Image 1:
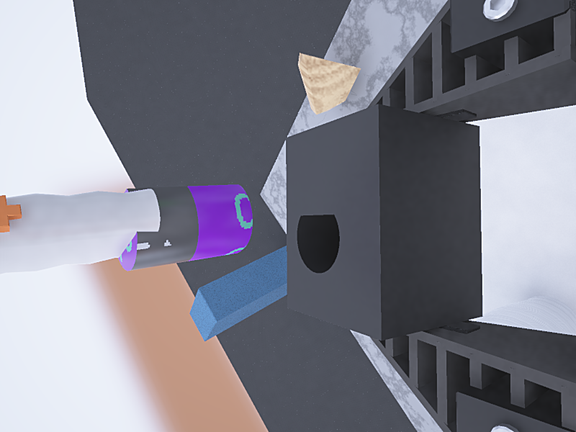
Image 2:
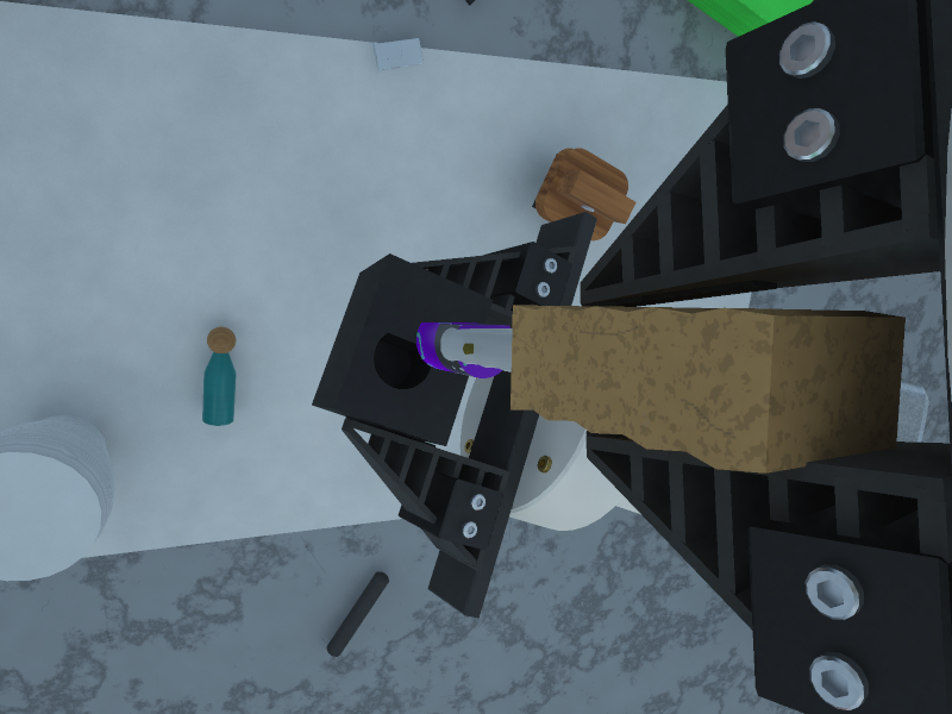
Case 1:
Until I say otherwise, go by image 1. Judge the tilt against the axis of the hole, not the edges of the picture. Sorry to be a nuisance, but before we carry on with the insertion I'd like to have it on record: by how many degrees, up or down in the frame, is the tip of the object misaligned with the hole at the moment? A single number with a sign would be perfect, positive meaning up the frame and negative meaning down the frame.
+5°
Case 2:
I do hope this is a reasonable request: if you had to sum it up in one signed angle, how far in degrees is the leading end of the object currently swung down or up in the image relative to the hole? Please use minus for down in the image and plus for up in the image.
+5°
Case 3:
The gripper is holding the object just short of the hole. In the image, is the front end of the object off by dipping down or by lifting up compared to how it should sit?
up
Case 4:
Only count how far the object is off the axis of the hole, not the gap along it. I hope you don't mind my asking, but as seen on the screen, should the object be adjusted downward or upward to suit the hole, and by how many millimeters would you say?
Downward, 5 mm
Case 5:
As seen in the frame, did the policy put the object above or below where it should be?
Above
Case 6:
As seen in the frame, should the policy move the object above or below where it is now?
Below
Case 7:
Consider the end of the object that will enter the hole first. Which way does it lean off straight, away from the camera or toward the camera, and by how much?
Away from the camera, 6°
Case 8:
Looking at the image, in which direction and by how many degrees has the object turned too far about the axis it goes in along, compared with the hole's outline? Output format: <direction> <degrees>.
counterclockwise 22
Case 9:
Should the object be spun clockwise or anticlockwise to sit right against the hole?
clockwise
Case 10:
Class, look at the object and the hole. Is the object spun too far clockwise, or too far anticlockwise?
anticlockwise
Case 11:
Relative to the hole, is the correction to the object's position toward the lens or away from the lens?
Away from the lens
